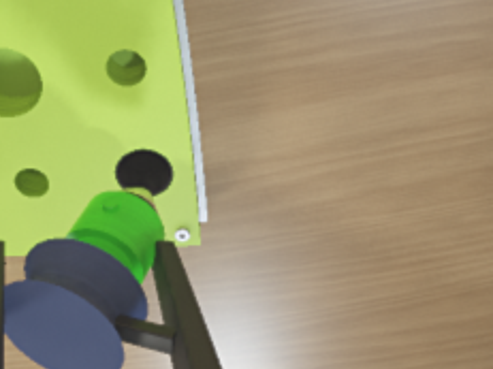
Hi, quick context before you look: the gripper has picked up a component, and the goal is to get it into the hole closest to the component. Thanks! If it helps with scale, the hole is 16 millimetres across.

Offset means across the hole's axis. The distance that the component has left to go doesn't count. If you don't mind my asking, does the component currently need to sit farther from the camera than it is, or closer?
farther

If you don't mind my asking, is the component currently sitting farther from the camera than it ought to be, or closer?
closer

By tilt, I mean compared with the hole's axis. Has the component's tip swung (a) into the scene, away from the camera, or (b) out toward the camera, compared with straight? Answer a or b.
b

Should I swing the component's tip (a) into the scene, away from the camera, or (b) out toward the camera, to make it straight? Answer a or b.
a

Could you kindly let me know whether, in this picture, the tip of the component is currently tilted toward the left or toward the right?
The tip is tilted toward the right.

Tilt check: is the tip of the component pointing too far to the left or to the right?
right

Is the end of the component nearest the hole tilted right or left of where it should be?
right
